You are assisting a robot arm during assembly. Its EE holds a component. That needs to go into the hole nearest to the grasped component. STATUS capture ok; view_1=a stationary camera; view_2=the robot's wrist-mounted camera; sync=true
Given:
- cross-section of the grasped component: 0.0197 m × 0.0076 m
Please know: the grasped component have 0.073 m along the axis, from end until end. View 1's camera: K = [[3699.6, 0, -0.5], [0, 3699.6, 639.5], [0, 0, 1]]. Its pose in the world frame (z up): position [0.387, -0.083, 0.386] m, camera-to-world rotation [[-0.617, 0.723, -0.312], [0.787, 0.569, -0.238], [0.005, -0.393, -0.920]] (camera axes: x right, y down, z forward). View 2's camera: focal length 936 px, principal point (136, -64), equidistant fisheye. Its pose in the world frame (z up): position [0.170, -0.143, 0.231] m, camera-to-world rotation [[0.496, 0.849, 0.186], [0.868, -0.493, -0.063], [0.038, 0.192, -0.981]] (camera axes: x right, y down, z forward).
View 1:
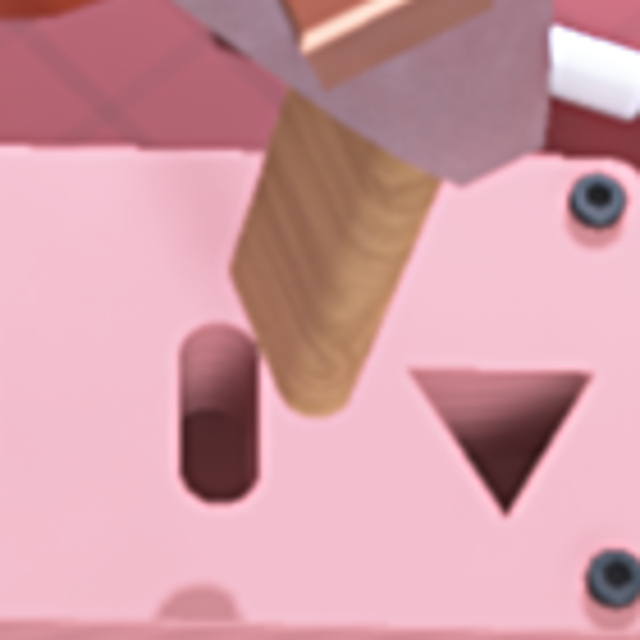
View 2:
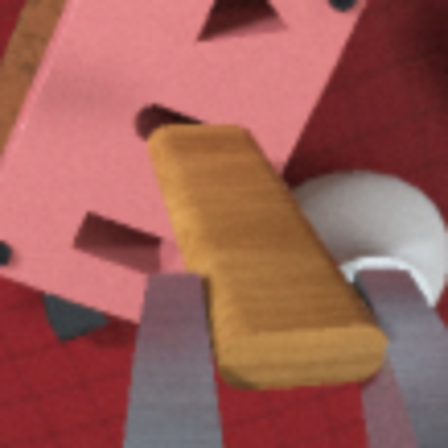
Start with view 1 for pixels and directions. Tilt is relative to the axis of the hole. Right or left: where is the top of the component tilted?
right

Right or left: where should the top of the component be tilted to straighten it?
left

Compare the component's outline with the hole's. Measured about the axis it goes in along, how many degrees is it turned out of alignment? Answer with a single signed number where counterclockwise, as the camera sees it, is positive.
+21.1 degrees

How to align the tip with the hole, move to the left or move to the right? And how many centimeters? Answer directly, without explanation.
0.56 cm left

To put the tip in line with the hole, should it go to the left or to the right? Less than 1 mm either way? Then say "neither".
Left

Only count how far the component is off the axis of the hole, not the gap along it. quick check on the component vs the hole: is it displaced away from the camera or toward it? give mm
away from the camera, 1.1 mm

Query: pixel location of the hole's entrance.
(219, 413)

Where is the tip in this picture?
(291, 327)

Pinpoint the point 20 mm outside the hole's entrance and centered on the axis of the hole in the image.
(232, 317)

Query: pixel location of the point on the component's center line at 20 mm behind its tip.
(328, 227)

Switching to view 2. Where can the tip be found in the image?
(201, 145)

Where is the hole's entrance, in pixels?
(181, 134)

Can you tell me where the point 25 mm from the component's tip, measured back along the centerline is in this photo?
(226, 197)

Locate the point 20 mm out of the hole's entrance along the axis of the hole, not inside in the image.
(191, 177)

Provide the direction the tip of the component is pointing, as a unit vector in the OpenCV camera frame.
[-0.09, -0.12, 0.99]

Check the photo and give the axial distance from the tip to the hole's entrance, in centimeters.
1.78

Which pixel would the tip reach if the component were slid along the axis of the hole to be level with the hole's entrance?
(192, 109)

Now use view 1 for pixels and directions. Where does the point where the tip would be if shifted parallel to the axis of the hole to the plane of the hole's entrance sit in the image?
(277, 411)

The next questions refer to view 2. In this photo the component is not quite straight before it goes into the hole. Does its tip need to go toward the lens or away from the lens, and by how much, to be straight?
Toward the lens, 3.4°
